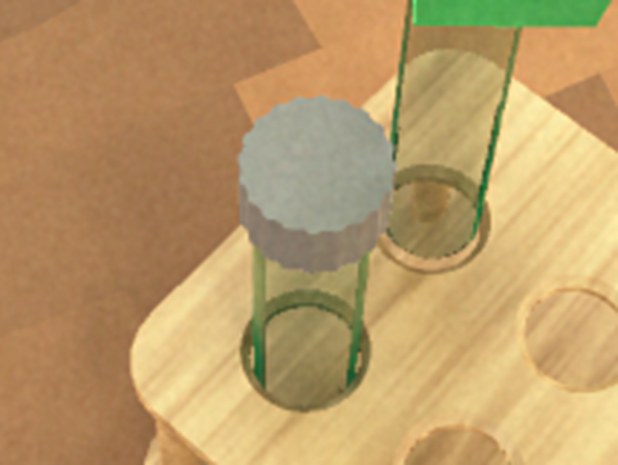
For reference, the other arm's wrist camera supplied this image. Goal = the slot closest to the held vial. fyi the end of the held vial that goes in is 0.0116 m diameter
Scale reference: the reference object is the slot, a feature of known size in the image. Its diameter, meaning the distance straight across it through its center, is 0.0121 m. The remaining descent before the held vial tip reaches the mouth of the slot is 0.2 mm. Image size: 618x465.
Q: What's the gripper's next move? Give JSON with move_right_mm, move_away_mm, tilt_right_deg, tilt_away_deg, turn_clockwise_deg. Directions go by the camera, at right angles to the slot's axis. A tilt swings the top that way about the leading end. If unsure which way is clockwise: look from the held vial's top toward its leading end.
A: {"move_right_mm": 0.0, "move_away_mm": 0.0, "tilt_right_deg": 0, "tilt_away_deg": 0, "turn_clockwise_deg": 0}
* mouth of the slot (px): (429, 218)
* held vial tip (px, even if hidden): (430, 217)
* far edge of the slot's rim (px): (437, 173)
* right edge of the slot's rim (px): (481, 227)
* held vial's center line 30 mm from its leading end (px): (454, 75)
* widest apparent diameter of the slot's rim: 104 px
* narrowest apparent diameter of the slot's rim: 92 px
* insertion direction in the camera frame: [-0.09, 0.61, 0.79]
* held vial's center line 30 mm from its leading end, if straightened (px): (453, 77)
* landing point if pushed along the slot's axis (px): (430, 218)
